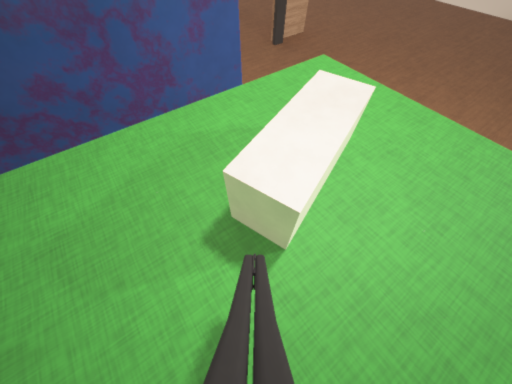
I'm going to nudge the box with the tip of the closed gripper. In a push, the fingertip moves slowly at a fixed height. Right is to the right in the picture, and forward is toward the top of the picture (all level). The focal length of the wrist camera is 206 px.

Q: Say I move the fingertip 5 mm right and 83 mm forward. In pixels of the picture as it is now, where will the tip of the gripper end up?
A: (261, 153)

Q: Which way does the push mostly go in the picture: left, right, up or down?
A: up

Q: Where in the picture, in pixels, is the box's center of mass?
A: (304, 150)

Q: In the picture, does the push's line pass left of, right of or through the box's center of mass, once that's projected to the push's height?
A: Left of it

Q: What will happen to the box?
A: It slides, and turns clockwise by about 10° (seen from above).

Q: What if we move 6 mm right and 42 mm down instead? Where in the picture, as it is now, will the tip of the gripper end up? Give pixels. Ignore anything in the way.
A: (262, 277)

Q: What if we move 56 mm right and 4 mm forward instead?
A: (351, 254)

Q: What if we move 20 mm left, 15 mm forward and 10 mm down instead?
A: (222, 241)

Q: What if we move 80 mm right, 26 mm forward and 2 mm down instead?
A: (378, 220)

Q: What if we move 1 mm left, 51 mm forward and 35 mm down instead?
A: (253, 210)

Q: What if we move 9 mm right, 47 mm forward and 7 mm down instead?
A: (266, 197)

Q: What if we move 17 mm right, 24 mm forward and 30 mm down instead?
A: (277, 239)

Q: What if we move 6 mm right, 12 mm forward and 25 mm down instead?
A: (263, 253)
